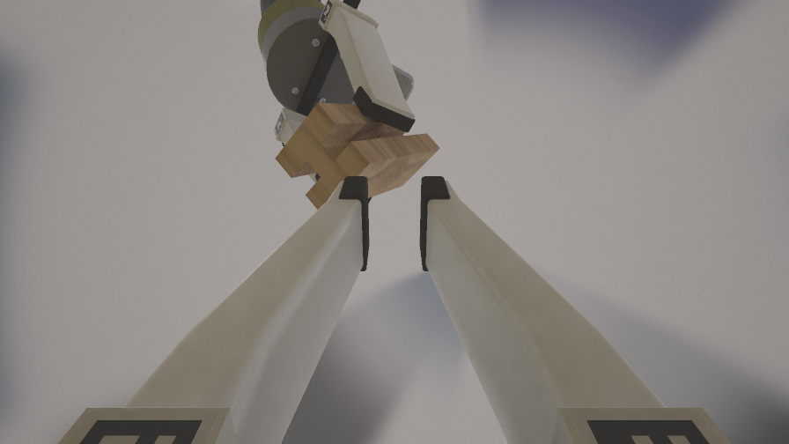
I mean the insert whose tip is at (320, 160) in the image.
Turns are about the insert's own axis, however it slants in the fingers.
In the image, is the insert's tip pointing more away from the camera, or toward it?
Toward
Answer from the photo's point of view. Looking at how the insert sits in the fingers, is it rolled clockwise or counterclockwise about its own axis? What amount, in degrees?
Clockwise, 14 degrees
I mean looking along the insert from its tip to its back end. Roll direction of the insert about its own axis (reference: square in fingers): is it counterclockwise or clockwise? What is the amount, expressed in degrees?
Clockwise, 14 degrees
